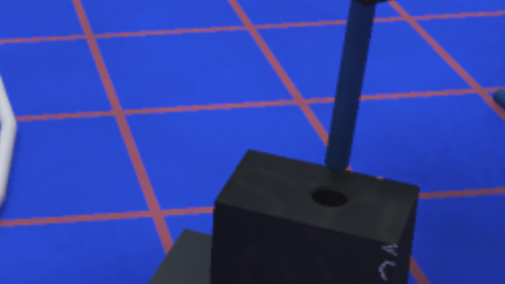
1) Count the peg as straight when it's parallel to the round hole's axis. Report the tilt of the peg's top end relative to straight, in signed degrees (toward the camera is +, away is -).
+3°

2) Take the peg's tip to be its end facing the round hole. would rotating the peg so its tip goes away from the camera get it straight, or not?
no

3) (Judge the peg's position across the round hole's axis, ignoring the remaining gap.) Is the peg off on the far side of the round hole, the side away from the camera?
Yes

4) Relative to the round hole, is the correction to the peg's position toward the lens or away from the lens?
Toward the lens

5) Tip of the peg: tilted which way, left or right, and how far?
3° to the left

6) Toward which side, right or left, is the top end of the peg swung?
right
